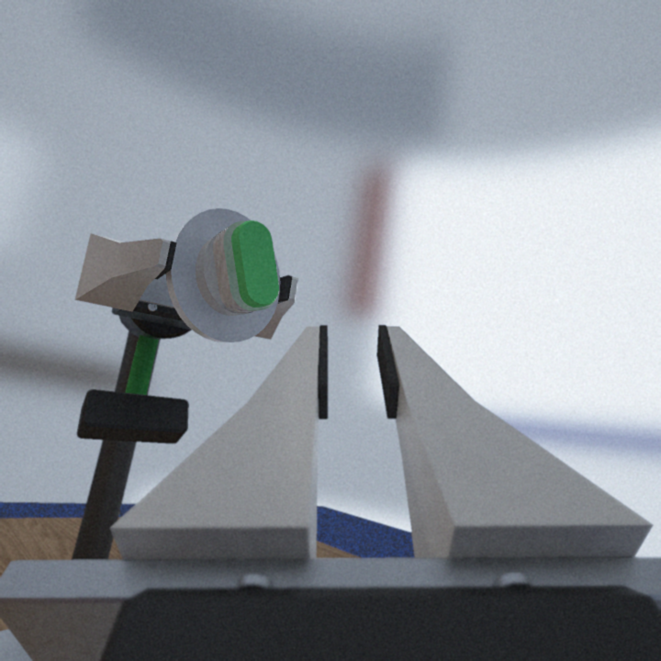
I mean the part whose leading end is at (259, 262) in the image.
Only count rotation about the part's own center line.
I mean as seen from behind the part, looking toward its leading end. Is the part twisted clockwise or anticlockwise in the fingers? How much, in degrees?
20° clockwise
